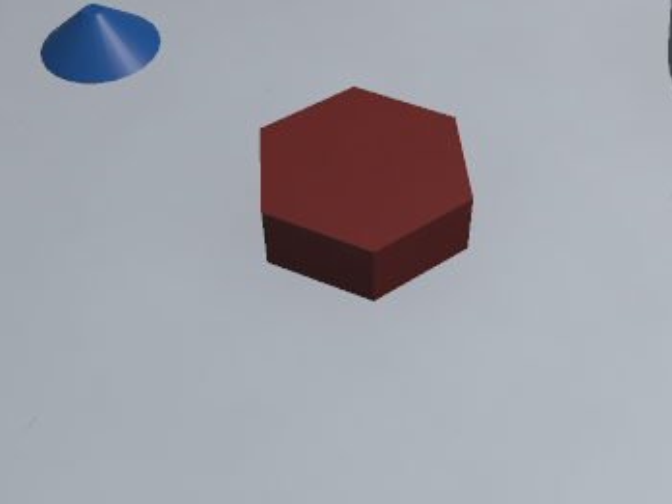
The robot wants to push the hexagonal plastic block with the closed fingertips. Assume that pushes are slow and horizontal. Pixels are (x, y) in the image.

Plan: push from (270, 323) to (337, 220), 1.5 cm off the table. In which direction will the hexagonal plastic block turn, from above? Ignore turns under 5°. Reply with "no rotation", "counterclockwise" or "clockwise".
no rotation

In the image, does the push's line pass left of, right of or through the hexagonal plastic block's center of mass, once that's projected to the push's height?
Through it
